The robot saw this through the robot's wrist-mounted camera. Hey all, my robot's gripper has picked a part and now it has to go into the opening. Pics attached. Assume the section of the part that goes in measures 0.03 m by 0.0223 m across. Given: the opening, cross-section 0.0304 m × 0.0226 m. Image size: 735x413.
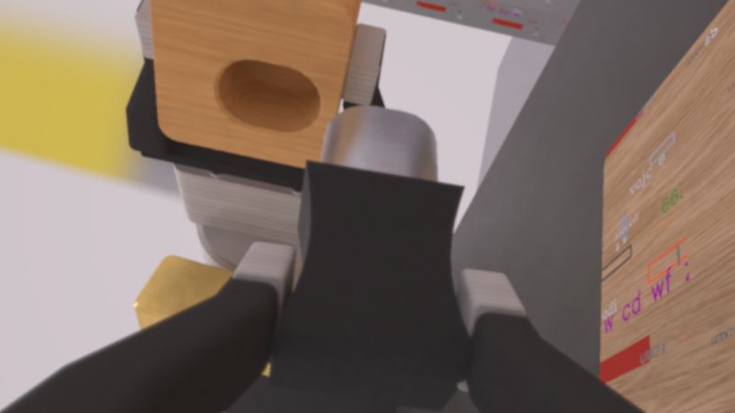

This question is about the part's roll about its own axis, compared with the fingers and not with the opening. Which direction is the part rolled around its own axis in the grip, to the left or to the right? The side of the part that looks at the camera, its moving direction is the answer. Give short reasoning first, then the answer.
Across its tip, its midline runs from (328, 130) to (431, 147)
Square in the fingers, that would run from (328, 133) to (432, 144)
So it's rolled about 5° to the right
So: right

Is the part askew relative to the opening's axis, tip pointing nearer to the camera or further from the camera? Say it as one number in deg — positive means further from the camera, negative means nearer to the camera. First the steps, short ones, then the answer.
If it were straight, the part would be seen about 36° from end-on
It's seen about 41° from end-on
Its tail end leans 41 - 36 = 5° further from the camera, so its tip points nearer to the camera
So: -5

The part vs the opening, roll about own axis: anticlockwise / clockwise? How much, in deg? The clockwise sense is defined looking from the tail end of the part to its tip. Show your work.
Across its tip, its midline runs from (328, 130) to (431, 147)
Matched to the opening, that would run from (328, 129) to (431, 148)
So it's rolled about 1° anticlockwise
So: anticlockwise, 1°

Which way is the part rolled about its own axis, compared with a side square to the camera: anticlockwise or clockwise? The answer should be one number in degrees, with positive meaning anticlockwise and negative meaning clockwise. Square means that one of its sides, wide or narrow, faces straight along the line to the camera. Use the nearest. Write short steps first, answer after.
Across its tip, its midline runs from (328, 130) to (431, 147)
Square to the camera, that would run from (328, 136) to (433, 142)
So it's rolled about 8° clockwise
So: -8

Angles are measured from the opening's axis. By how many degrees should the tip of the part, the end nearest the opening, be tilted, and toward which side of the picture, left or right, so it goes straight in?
3° to the right

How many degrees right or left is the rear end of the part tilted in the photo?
3° right.

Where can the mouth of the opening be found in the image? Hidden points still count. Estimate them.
(268, 99)

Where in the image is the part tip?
(380, 139)

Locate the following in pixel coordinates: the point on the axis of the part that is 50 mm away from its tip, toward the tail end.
(370, 298)

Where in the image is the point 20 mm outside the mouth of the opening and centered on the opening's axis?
(251, 140)

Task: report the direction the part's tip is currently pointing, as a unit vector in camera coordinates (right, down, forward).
[0.10, -0.74, 0.66]

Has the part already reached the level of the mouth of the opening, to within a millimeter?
no

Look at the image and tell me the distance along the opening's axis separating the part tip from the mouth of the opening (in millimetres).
12.9 mm

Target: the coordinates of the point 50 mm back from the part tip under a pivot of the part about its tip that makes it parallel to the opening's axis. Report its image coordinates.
(362, 285)

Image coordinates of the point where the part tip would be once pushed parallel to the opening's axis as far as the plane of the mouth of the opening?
(383, 112)

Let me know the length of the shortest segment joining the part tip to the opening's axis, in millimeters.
33.4 mm
